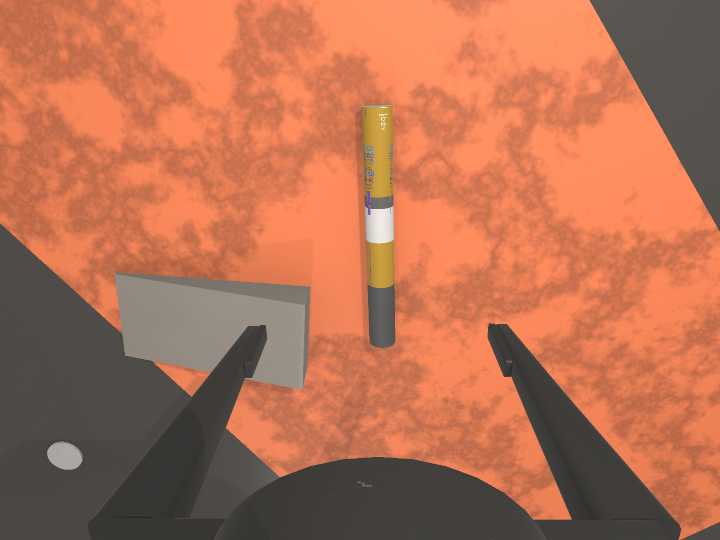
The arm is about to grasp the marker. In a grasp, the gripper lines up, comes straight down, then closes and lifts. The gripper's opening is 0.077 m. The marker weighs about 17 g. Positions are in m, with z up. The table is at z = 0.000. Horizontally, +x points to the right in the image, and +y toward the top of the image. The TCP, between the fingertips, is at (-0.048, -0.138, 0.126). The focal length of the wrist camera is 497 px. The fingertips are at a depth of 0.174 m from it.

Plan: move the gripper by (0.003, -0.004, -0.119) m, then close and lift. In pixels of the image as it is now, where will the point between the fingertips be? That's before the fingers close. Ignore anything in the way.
(381, 234)

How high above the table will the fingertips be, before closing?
0.007 m

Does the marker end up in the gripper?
Yes
